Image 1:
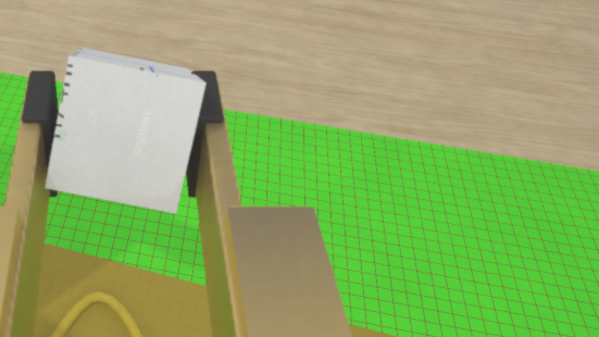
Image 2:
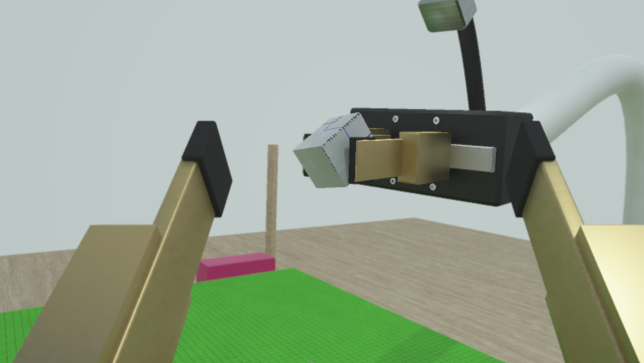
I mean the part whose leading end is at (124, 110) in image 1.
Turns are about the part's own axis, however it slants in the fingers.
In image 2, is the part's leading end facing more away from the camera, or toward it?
Toward
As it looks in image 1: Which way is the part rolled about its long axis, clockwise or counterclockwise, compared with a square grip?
Clockwise
